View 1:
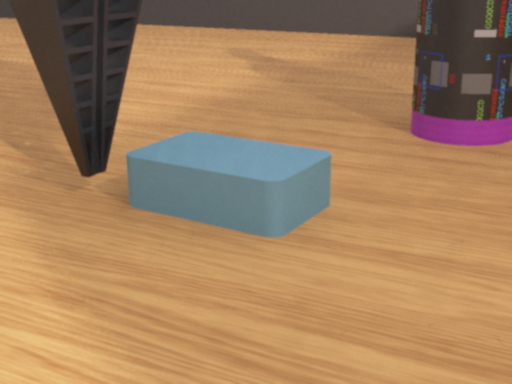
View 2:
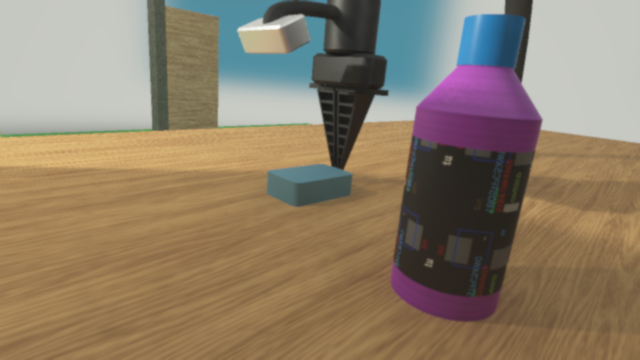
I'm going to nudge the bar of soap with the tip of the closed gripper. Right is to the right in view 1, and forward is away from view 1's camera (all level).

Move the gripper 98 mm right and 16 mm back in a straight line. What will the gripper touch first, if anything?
The bar of soap
